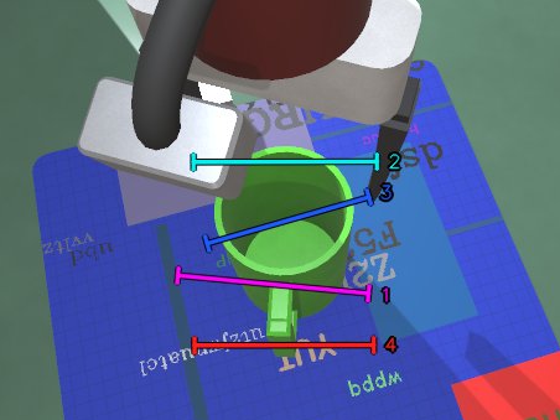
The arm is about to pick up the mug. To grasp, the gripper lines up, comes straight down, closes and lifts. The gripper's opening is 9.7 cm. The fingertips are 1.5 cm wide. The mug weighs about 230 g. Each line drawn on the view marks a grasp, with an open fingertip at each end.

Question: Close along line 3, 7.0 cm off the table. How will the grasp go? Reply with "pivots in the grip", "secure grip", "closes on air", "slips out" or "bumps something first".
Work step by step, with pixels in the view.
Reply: Open fingertips: (207, 243) and (368, 197)
Way in: clear.
The fingers overlap it by 3.4 cm from their tips.
Width at the pads: 7.0 cm
Once gripped, the pads press on it head-on.
Weight: about 230 g
Center of mass: (288, 254), 1.2 cm horizontally from the middle of where it's gripped
The pads can hold that.
Answer: secure grip
